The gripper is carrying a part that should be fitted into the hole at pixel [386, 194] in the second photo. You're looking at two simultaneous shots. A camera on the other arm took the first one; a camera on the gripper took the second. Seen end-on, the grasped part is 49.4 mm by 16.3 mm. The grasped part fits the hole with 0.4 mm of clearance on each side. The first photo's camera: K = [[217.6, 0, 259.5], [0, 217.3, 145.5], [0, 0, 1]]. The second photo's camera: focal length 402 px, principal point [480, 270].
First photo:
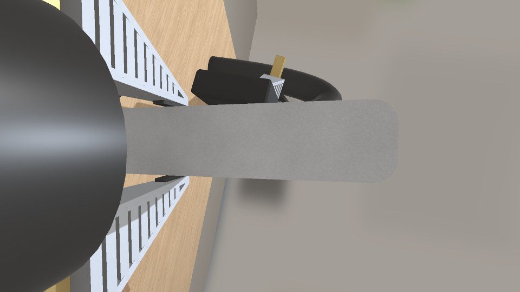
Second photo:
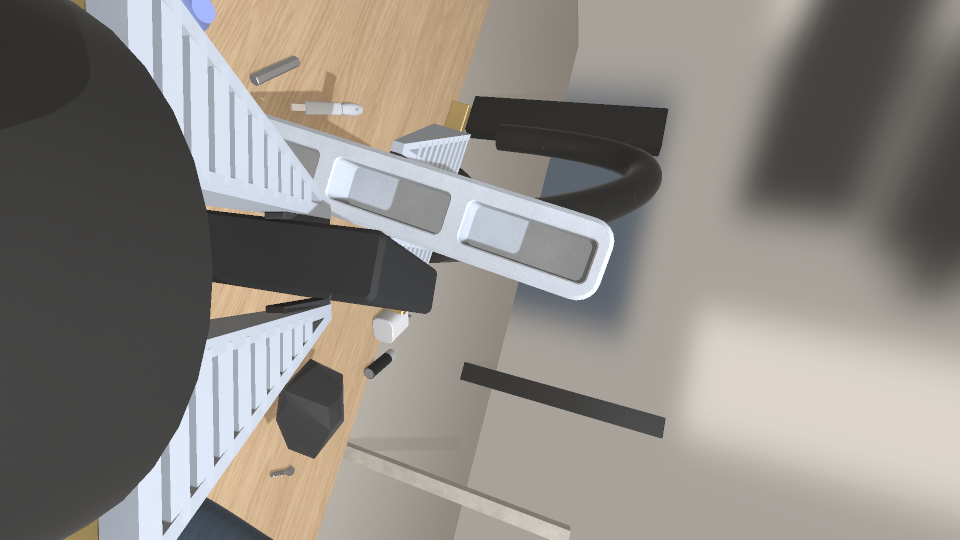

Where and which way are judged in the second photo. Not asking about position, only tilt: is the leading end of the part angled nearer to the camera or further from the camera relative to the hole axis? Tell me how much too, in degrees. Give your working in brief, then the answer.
If it were straight, the part would be seen about 26° from end-on
It's seen about 23° from end-on
Its rear end leans 26 - 23 = 3° nearer to the camera, so its leading end points further from the camera
Final answer: 3° further
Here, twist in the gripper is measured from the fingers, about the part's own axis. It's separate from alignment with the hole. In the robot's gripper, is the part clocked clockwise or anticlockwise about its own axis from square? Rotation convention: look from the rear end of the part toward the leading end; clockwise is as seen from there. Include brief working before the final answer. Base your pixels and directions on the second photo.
Across its leading end, its midline runs from [364, 302] to [371, 263]
Square in the fingers, that would run from [366, 302] to [369, 263]
So it's rolled about 7° clockwise
Final answer: Clockwise
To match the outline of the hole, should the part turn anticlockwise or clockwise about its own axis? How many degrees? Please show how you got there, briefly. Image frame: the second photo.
Across its leading end, its midline runs from [364, 302] to [371, 263]
Matched to the hole, that would run from [360, 301] to [375, 264]
So it's rolled about 12° anticlockwise
Final answer: 12° clockwise
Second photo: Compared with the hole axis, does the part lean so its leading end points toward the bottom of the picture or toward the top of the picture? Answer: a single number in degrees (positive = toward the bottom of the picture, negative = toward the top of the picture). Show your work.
Leading end at [367, 282]
50 mm back along its center line: [286, 257]
If it were straight, that would be at [272, 295]
The difference has a component of 39.8 px toward the top of the picture
At about 4.25 px/mm, that's 39.8 / 4.25 = 9.4 mm
Its rear end leans asin(9.4 / 50) = 11° that way, so its leading end points toward the bottom of the picture
Final answer: 11
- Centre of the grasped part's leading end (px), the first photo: [229, 85]
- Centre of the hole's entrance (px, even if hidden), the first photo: [199, 139]
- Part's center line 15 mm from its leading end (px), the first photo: [237, 95]
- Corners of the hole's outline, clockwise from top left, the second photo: [336, 156], [451, 193], [438, 235], [324, 196]
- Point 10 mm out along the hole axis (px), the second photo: [375, 190]
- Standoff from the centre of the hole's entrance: 16.8 mm
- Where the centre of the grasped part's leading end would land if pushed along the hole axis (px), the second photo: [386, 280]
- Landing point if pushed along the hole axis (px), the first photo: [217, 78]
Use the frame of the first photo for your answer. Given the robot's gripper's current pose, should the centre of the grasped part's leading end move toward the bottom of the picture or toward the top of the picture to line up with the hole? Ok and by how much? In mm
33.6 mm down
